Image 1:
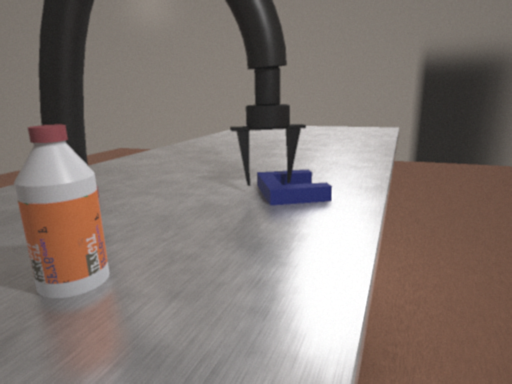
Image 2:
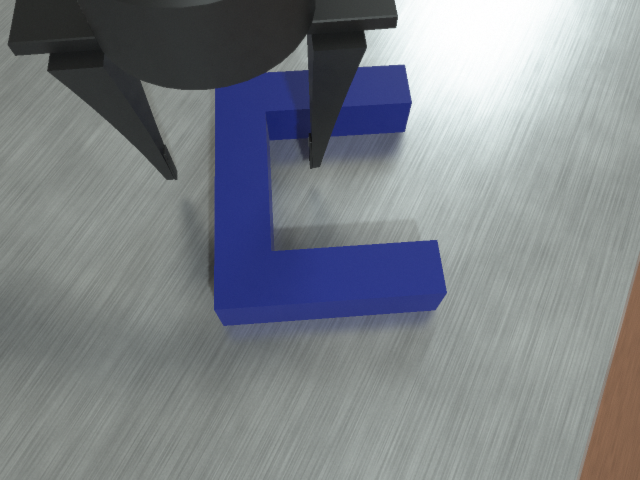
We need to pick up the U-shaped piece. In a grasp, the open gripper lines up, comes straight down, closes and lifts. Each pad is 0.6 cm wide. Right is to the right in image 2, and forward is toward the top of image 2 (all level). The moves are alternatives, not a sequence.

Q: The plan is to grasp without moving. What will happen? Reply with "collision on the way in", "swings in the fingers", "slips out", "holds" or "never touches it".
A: holds

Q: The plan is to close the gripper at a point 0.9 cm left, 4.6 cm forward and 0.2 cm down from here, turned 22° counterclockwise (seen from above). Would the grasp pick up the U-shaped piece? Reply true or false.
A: false

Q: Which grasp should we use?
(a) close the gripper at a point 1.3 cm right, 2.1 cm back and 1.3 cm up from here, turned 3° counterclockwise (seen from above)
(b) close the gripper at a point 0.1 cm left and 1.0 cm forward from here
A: (b)

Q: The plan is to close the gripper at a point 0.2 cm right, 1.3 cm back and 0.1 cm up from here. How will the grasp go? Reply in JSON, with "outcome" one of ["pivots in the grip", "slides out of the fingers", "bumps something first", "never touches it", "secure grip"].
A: {"outcome": "secure grip"}

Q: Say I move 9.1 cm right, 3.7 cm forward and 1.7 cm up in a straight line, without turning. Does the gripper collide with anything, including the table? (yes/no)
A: yes

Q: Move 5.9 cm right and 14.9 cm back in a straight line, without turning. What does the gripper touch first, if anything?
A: The U-shaped piece
